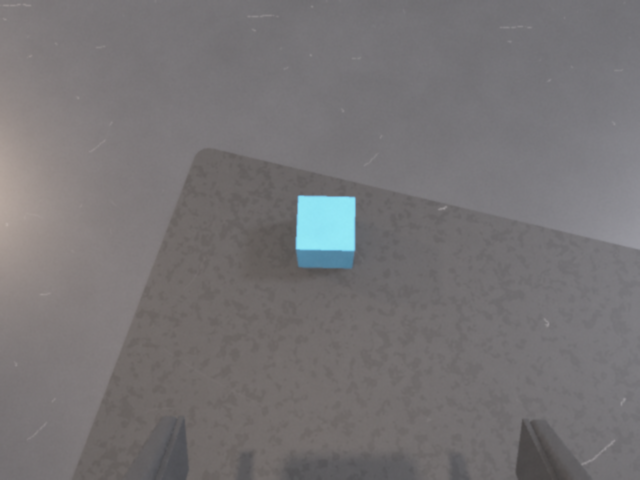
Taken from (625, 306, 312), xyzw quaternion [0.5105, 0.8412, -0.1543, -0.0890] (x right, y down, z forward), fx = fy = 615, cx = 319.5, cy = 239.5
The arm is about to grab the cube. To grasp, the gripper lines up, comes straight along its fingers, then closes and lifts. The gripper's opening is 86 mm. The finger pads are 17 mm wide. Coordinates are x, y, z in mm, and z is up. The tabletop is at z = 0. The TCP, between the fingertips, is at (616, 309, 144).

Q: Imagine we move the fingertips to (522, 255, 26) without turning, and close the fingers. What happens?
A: It's held firmly, and lifts cleanly.

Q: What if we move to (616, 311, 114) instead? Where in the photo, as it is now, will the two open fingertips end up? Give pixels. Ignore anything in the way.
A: (210, 450) and (492, 453)

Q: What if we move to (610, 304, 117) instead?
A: (201, 418) and (483, 421)

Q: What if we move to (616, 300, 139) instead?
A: (161, 426) and (480, 429)

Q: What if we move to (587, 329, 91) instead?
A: (311, 401) and (558, 403)

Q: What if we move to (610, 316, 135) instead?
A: (223, 436) and (537, 439)

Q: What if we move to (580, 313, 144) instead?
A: (267, 329) and (579, 331)

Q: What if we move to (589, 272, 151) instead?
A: (116, 283) and (431, 285)

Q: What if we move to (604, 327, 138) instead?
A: (270, 432) and (589, 435)
